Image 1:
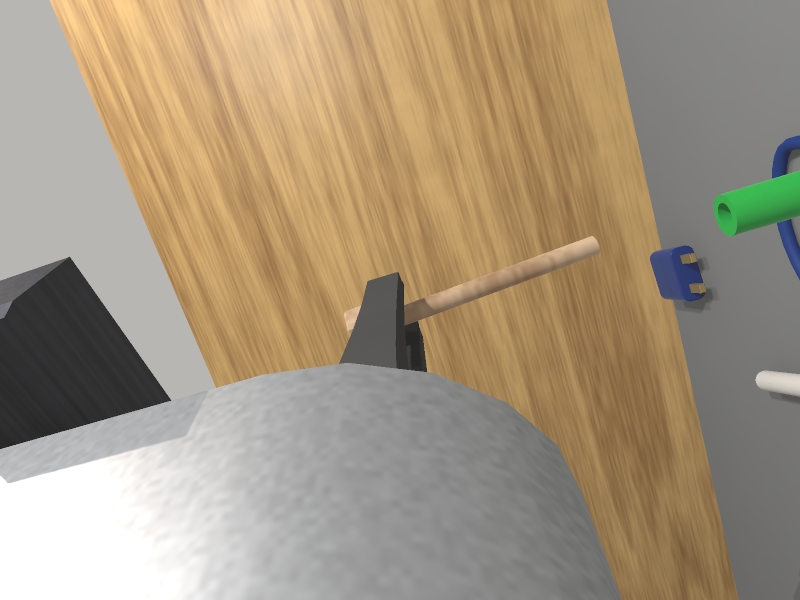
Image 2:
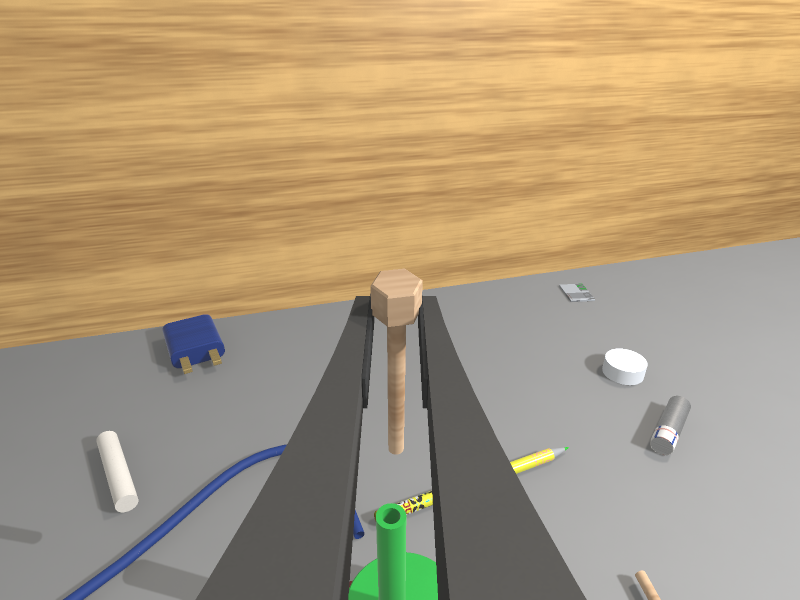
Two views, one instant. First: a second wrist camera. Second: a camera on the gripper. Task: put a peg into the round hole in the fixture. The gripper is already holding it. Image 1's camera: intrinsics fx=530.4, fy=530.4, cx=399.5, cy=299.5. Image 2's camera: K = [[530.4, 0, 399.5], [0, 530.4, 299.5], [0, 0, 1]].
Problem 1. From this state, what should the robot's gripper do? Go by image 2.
Swing the peg's tail end 8 degrees farther from the camera, pivoting on its tip. Move the peg 2 mm left and 1 mm closer to the camera. Then slide it straight in.

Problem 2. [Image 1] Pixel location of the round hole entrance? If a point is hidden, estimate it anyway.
[724, 215]

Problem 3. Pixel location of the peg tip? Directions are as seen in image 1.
[594, 245]

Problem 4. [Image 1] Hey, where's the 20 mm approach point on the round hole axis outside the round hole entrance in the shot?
[647, 238]

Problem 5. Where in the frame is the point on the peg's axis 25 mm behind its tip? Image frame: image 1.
[508, 276]

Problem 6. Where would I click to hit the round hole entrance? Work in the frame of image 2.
[391, 515]

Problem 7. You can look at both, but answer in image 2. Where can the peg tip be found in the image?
[396, 448]

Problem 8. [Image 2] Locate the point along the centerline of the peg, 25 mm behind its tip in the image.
[396, 399]

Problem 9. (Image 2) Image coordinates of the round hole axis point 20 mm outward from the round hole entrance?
[390, 478]

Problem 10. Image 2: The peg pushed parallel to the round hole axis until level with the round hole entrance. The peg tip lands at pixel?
[396, 512]

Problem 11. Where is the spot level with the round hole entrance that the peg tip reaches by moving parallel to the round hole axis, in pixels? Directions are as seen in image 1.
[721, 207]
